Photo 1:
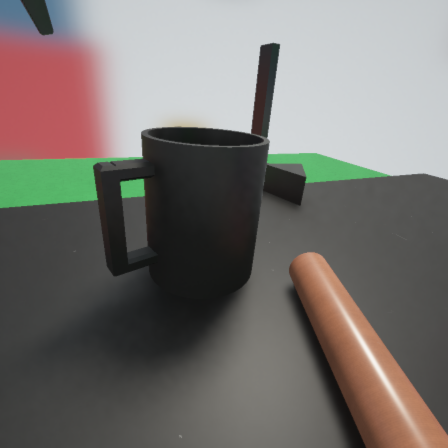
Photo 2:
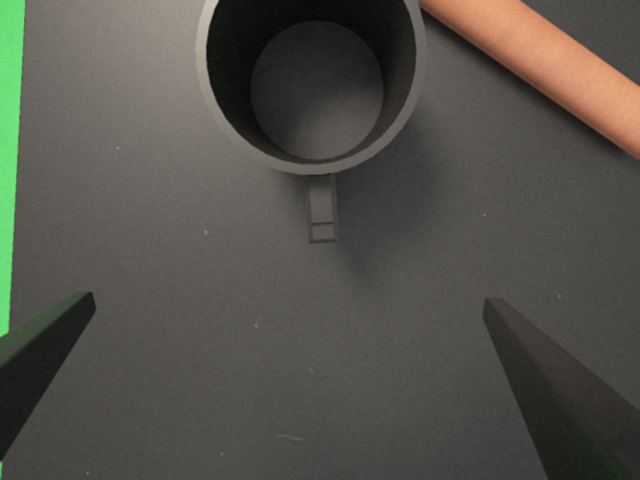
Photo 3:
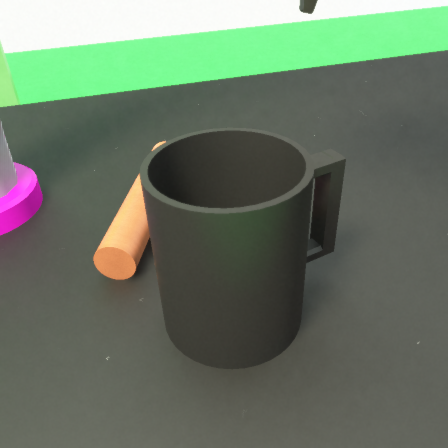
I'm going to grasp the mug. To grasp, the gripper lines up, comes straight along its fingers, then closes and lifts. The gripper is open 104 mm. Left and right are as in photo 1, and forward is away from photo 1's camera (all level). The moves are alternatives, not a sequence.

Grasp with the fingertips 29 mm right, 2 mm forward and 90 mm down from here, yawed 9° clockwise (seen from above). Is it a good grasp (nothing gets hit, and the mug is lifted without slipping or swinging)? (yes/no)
yes

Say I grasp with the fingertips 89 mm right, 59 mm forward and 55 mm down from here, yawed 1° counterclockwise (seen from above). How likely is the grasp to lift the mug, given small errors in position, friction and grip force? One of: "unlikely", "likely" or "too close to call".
unlikely

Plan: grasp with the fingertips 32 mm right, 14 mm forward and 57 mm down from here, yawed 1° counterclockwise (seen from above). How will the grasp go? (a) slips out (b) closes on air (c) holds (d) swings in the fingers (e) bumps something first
a
